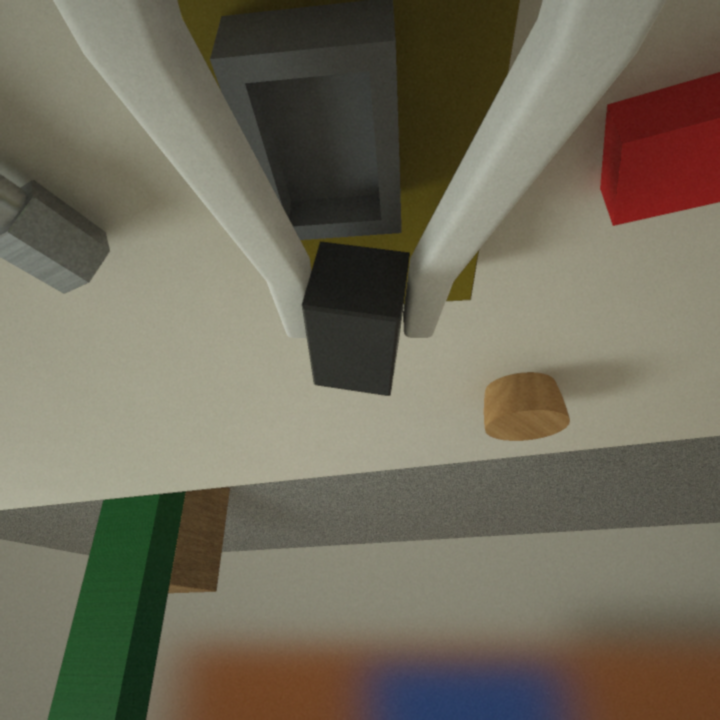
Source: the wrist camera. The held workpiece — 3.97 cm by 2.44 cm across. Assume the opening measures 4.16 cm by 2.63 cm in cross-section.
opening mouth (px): (322, 161)
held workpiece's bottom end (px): (364, 292)
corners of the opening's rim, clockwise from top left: (244, 83), (369, 71), (381, 220), (288, 226)
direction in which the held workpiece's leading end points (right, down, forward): [0.17, -0.83, 0.53]
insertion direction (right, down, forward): [0.00, -0.87, 0.49]
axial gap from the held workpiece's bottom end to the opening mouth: 10 mm
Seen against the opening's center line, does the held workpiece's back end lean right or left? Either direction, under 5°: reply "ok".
left
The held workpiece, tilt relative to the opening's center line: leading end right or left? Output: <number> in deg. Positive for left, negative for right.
-10
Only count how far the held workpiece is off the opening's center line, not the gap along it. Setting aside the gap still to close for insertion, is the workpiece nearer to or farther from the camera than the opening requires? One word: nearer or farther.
farther
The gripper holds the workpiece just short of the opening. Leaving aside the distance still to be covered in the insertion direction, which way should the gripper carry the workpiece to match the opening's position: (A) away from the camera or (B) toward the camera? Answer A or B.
B
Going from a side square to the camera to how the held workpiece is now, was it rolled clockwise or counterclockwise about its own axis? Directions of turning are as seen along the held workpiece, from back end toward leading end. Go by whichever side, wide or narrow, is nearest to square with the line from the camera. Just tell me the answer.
counterclockwise
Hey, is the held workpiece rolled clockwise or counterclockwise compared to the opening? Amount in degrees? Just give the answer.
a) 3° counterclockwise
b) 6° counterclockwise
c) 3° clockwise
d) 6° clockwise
d
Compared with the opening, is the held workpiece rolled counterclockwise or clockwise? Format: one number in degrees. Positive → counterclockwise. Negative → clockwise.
-6
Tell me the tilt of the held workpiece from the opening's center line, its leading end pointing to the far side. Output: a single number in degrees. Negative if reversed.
2
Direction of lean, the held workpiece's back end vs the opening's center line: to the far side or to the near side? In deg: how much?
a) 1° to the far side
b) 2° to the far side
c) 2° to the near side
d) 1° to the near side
c
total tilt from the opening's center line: 10°
